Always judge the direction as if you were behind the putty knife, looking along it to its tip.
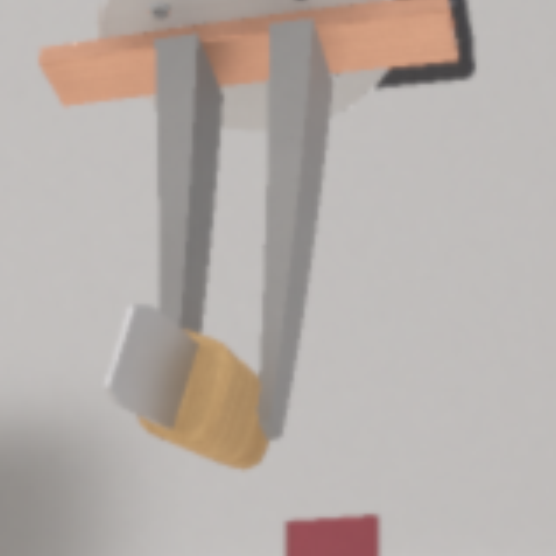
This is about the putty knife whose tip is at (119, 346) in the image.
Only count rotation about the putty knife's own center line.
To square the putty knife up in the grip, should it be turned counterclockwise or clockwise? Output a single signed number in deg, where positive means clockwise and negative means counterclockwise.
+18
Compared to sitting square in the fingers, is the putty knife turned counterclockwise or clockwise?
Counterclockwise
